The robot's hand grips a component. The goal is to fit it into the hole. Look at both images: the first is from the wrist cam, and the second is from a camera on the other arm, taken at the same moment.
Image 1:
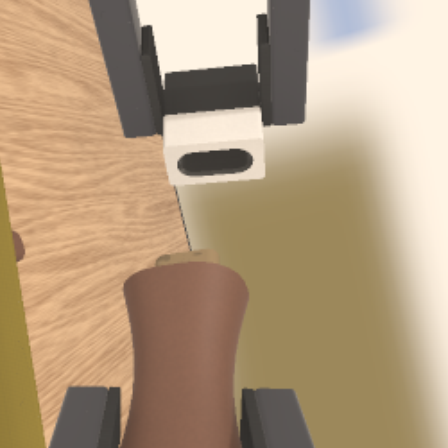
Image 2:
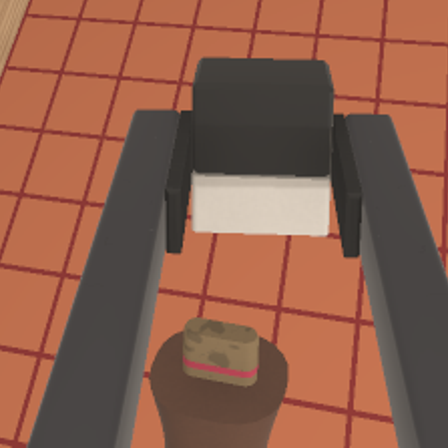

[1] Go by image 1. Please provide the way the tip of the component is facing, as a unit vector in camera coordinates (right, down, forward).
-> [0.03, -0.83, 0.56]
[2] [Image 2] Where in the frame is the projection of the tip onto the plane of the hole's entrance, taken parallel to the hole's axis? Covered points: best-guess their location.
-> [222, 205]
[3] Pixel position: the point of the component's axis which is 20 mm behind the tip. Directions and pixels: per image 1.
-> [184, 349]
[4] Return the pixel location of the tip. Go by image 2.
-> [221, 330]
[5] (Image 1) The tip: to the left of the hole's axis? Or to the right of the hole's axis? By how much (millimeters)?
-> 6 mm left
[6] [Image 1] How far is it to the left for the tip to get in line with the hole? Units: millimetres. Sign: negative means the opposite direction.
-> -6
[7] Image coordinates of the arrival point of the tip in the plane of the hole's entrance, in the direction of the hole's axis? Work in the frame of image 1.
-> [187, 170]
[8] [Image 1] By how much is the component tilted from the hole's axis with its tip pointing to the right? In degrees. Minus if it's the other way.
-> 1
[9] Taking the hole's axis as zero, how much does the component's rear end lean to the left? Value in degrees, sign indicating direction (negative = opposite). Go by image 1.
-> 1
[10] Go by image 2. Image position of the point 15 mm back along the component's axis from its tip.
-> [218, 404]
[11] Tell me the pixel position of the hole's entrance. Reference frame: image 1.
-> [214, 163]
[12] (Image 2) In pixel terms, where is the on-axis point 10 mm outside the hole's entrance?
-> [259, 268]
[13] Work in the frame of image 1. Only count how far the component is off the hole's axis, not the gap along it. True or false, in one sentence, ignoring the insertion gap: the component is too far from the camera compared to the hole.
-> True, it is too far from the camera.
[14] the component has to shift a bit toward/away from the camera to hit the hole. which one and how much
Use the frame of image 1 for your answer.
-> toward, 2 mm
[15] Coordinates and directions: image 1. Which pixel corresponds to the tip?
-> [187, 257]
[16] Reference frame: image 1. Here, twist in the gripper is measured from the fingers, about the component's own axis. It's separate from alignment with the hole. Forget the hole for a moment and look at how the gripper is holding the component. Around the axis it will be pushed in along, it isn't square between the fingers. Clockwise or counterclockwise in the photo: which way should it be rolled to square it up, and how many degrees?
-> clockwise, 18 degrees
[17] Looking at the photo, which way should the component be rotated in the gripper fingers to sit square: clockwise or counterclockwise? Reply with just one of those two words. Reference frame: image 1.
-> clockwise
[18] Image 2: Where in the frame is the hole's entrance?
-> [260, 212]
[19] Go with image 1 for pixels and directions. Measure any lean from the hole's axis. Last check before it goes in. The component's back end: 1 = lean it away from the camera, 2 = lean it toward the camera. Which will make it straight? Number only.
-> 2
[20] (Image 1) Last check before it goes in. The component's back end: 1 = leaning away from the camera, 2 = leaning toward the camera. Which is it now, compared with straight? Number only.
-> 1
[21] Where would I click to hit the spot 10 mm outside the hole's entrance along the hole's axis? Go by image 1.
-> [216, 199]
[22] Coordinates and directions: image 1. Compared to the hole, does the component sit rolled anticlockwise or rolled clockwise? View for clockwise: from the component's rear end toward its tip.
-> anticlockwise
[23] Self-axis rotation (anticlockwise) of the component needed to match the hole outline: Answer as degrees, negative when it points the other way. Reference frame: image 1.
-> -10
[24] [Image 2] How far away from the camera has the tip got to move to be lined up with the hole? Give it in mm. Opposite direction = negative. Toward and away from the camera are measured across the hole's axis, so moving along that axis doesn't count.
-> -2
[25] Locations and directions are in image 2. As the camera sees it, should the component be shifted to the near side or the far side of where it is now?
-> the near side
